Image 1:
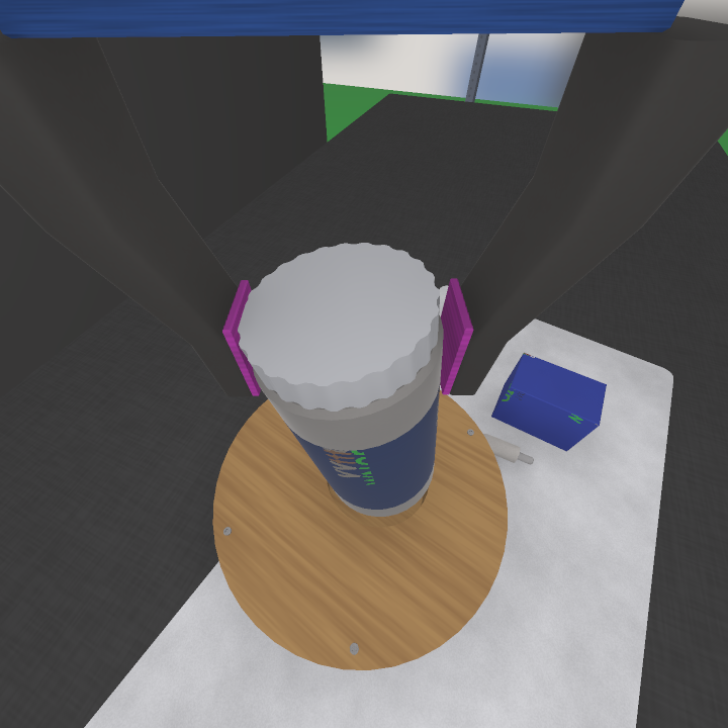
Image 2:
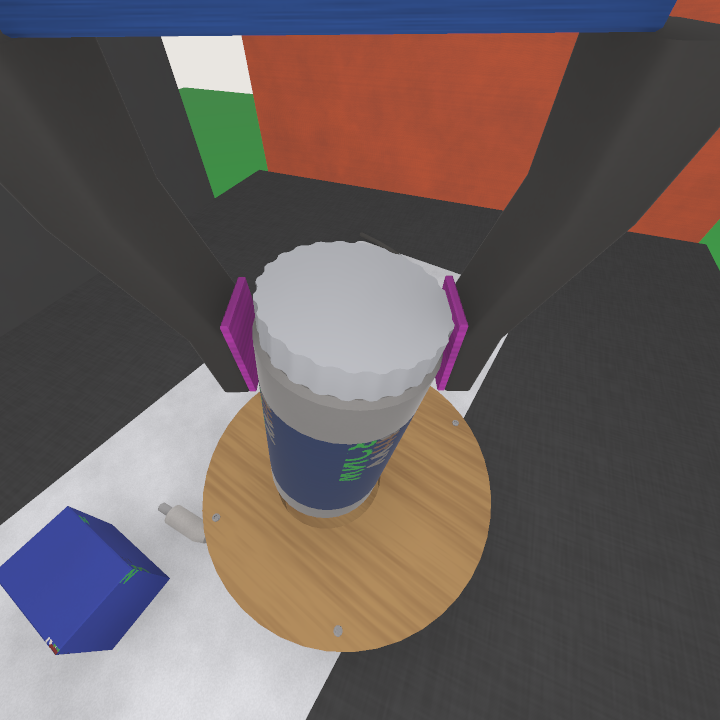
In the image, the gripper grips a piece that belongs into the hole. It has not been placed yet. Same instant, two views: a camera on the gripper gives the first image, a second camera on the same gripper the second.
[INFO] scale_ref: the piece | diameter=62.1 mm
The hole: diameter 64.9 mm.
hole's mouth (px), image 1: [377, 471]
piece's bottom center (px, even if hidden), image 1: [380, 461]
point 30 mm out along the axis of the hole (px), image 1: [380, 452]
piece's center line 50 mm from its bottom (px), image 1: [369, 421]
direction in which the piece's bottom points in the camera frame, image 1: [0.16, 0.59, 0.79]
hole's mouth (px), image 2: [329, 472]
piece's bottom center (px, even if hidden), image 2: [325, 462]
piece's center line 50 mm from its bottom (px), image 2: [333, 420]
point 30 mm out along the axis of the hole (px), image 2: [325, 452]
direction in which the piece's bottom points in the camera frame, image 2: [-0.14, 0.63, 0.76]
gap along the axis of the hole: 16 mm
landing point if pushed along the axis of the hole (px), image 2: [327, 472]
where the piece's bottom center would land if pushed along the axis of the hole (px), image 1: [378, 471]
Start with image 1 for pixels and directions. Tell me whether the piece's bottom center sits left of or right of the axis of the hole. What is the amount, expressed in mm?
right, 1 mm
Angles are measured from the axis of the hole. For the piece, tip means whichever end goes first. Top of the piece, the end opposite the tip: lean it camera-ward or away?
Away
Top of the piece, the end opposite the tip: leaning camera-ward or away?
Camera-ward
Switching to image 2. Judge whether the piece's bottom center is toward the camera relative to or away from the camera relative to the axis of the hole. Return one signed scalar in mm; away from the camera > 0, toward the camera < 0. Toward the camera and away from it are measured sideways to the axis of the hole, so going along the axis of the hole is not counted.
0
